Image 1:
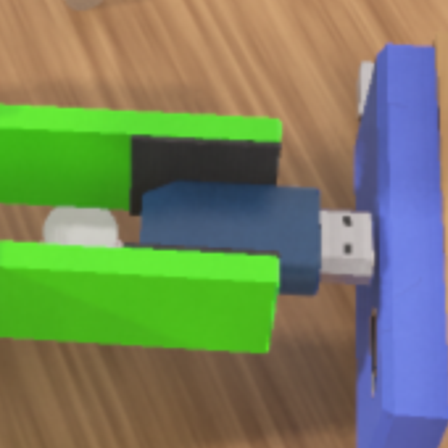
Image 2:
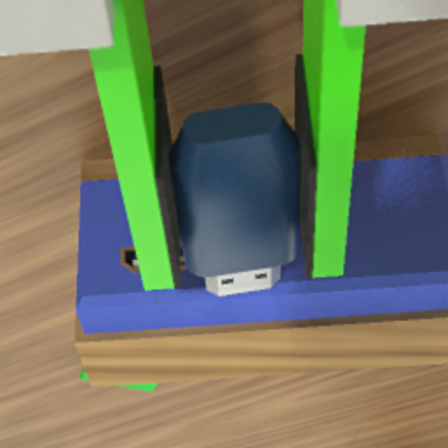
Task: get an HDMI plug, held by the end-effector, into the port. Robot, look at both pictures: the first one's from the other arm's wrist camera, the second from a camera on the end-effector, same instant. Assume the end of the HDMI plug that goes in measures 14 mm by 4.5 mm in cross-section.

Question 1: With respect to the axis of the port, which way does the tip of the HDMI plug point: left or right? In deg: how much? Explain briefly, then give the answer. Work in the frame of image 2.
Tip at (243, 283)
30 mm back along its center line: (235, 167)
If it were straight, that would be at (237, 170)
The difference has a component of 1.3 px left
At about 6.34 px/mm, that's 1.3 / 6.34 = 0.2 mm
Its tail end leans asin(0.2 / 30) = 0° that way
=> 0°
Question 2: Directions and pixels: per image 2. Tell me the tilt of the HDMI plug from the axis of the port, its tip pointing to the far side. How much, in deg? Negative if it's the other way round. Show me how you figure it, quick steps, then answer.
If it were straight, the HDMI plug would be seen about 36° from end-on
It's seen about 37° from end-on
Its tail end leans 37 - 36 = 1° to the far side, so its tip points to the near side
=> -1
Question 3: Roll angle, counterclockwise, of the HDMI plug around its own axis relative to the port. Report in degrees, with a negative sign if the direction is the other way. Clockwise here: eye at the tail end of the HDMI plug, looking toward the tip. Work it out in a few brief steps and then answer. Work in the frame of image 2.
Across its tip, its midline runs from (206, 289) to (280, 277)
Matched to the port, that would run from (206, 286) to (280, 280)
So it's rolled about 6° counterclockwise
=> 6
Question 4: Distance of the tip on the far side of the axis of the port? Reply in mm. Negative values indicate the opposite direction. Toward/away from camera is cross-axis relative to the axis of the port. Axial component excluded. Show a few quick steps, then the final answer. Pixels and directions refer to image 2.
Image 2: tip at (243, 283), port at (161, 257)
Image 1: tip at (371, 244), port at (374, 349)
Let g be the gap along the axis, d the offset away from image 2's camera, and s the offset to the right in image 2
s ≈ 14.9 mm
In image 2 it looks -7.3 mm out along the axis: 0.62 g + 0.78 d - 0.05 s = -7.3
In image 1 it looks 1.5 mm out along the axis: 0.99 g + 0.11 d + 0.07 s = 1.5
Solving: g = 1.5 mm, d = -9.6 mm
=> -9.6
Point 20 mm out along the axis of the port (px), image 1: (255, 340)
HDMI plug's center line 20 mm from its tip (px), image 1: (253, 238)
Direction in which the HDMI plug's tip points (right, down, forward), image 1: [1.00, 0.05, -0.08]
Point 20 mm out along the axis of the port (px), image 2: (148, 186)
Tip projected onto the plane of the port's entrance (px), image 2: (243, 287)
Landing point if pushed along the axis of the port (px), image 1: (380, 245)
